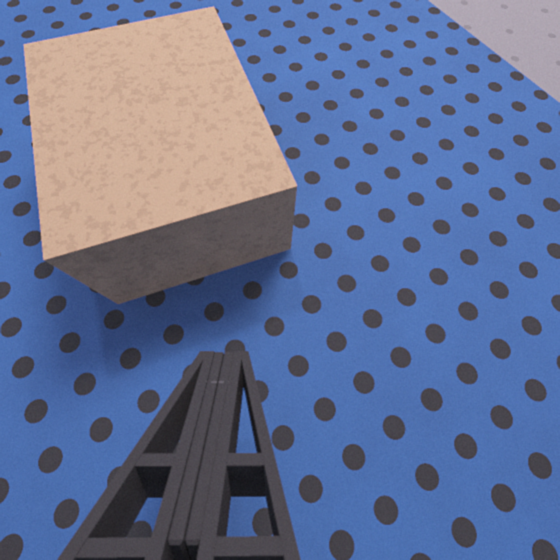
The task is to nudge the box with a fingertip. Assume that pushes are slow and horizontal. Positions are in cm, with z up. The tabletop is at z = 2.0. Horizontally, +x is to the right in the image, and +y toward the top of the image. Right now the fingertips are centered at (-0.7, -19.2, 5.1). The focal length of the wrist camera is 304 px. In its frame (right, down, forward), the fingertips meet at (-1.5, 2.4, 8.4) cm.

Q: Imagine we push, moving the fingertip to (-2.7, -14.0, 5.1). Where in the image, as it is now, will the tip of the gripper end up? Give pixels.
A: (178, 207)

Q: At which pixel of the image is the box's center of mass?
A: (166, 153)

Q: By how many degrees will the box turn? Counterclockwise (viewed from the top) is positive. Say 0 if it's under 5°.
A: 0

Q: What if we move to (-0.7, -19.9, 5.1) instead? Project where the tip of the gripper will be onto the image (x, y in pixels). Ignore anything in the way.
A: (224, 393)
